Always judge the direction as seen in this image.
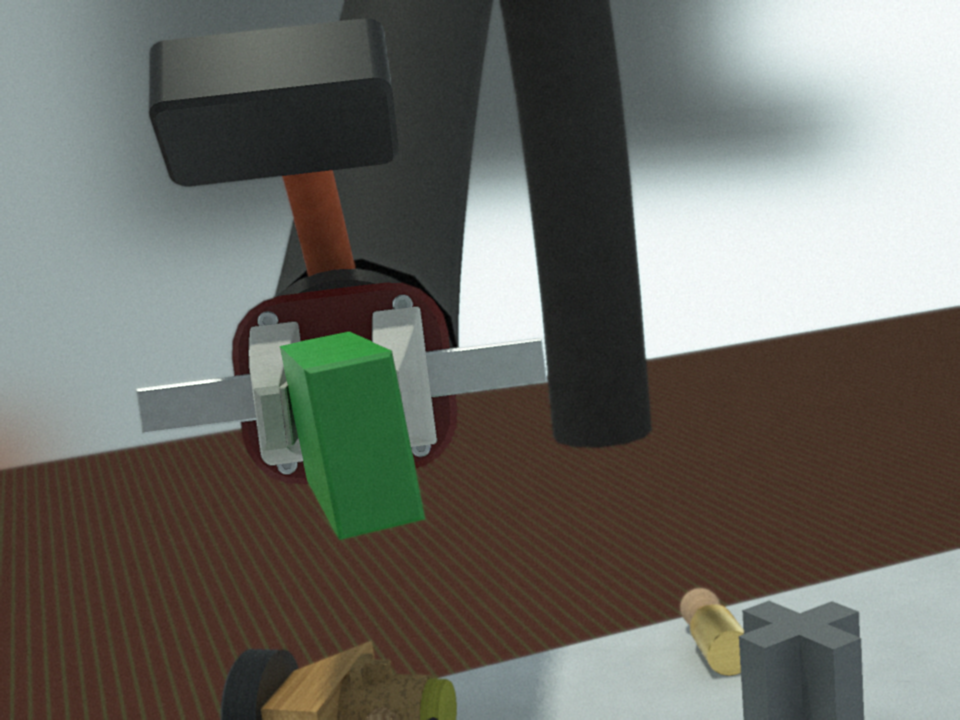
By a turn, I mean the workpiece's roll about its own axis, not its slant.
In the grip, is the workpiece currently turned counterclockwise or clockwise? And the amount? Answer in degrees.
4° counterclockwise

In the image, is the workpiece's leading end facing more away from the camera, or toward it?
Toward
